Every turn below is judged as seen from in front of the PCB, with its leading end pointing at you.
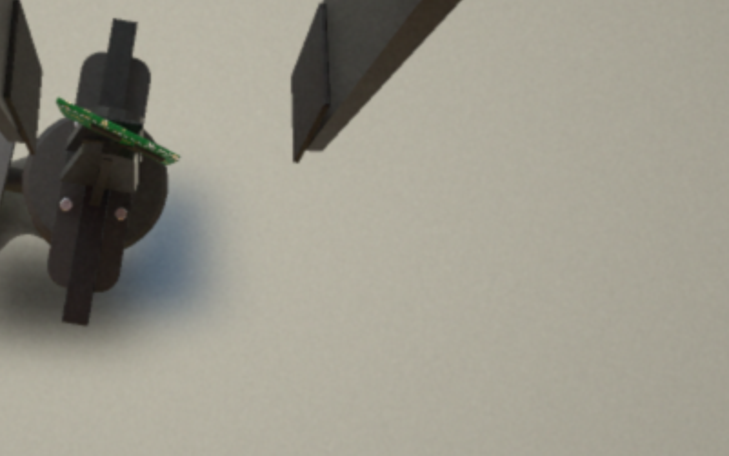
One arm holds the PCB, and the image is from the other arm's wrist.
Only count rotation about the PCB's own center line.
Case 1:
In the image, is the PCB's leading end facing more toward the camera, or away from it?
Toward

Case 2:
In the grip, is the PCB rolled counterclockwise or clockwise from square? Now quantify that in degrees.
16° clockwise
